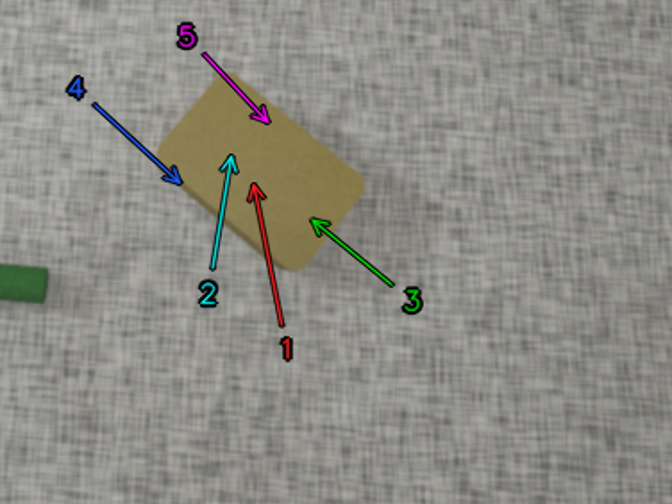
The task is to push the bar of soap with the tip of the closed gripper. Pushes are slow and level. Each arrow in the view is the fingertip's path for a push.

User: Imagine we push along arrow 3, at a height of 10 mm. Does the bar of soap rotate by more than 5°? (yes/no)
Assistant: no
